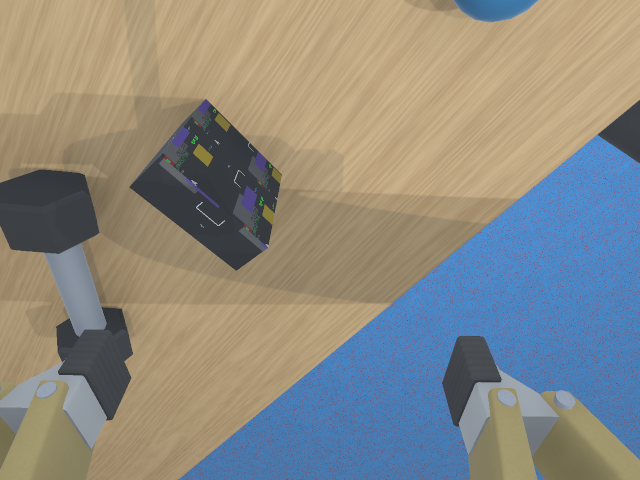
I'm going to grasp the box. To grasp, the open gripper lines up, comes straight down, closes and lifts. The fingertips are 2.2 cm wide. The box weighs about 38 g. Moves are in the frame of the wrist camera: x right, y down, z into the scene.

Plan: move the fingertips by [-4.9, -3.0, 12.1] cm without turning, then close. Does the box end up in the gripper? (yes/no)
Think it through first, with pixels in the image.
Open fingertips: [141, 250] and [307, 253]
Their height above the table: 6.0 cm
Way in: clear.
The fingers overlap it by 2.7 cm from their tips.
They only catch its edge, so the first finger pushes it aside.
Answer: no
